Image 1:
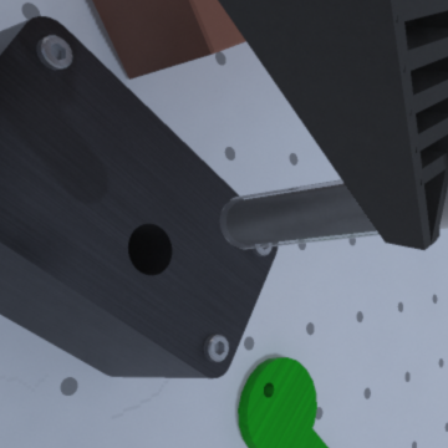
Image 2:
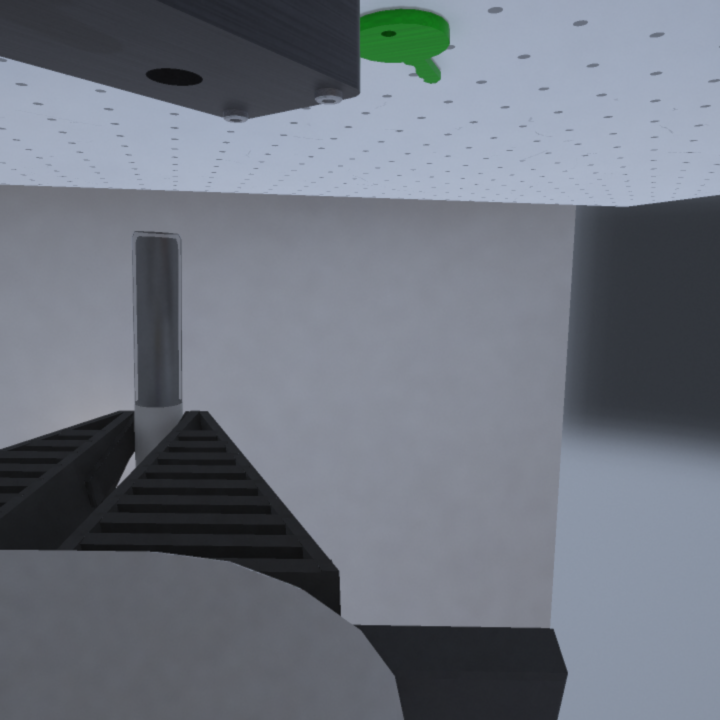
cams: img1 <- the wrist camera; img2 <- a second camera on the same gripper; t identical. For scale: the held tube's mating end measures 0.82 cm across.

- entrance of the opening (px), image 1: (150, 249)
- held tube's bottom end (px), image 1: (238, 223)
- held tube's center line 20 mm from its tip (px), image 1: (338, 210)
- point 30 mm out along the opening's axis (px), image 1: (277, 234)
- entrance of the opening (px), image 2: (174, 77)
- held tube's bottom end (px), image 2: (157, 232)
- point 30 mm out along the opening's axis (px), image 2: (184, 255)
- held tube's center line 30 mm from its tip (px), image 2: (158, 401)
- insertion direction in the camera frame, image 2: [0.00, -0.99, -0.17]
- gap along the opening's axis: 26.2 mm
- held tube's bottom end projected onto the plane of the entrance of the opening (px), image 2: (146, 70)
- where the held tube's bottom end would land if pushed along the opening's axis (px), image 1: (128, 238)
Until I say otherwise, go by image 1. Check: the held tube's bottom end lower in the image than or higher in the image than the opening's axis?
higher
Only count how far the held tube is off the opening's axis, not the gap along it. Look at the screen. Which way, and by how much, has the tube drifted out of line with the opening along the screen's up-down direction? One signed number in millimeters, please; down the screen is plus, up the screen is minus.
-2.5 mm
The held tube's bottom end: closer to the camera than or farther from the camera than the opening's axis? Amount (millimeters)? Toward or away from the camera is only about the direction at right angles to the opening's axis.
closer, 4.2 mm
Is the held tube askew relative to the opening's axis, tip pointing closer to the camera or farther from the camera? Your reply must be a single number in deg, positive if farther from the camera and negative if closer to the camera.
2.8
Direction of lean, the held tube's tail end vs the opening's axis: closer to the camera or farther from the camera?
closer
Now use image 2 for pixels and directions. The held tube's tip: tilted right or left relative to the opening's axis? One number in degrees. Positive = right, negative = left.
2.8
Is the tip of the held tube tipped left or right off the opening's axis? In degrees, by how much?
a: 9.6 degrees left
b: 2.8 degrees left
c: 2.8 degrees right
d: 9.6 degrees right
c
